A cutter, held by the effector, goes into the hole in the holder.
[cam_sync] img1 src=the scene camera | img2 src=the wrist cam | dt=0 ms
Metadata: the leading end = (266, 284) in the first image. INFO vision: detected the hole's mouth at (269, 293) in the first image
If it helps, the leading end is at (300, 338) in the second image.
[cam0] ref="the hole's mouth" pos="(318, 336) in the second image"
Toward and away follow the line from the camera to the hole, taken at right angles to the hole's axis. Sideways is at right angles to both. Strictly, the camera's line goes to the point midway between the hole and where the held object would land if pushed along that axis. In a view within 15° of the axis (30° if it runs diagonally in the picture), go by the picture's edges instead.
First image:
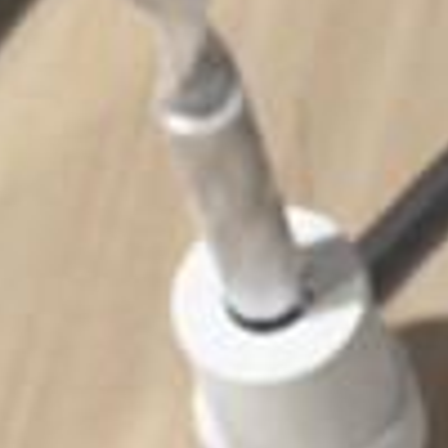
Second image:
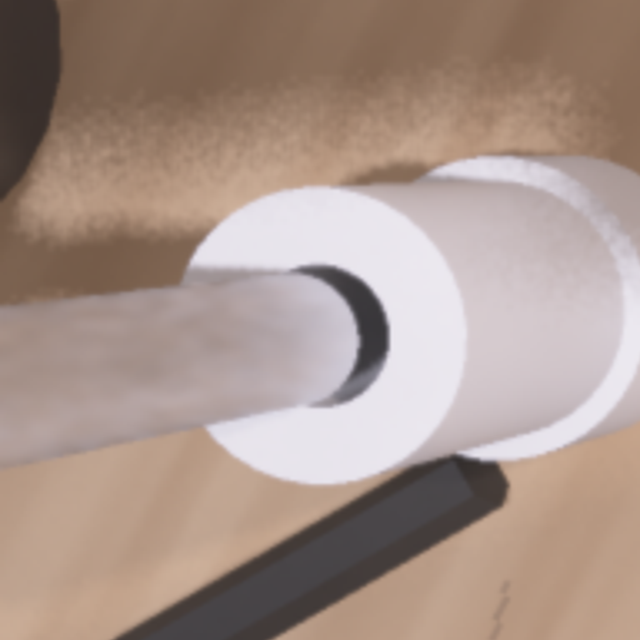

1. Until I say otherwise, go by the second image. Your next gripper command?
It's lined up and straight, so push it straight in.

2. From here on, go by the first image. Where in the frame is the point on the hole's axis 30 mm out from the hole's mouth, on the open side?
(226, 170)

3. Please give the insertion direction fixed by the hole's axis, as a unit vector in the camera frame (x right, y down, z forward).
[0.01, 0.60, 0.80]

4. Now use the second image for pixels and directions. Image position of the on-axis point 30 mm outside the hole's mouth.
(33, 379)

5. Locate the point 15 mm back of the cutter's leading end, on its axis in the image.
(167, 360)

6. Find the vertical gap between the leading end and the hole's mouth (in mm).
2

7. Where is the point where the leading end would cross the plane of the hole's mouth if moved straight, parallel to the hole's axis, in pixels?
(318, 335)

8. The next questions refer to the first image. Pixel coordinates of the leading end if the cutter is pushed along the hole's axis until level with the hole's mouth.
(269, 293)

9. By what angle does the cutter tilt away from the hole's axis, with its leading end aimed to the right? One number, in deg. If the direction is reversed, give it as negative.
0
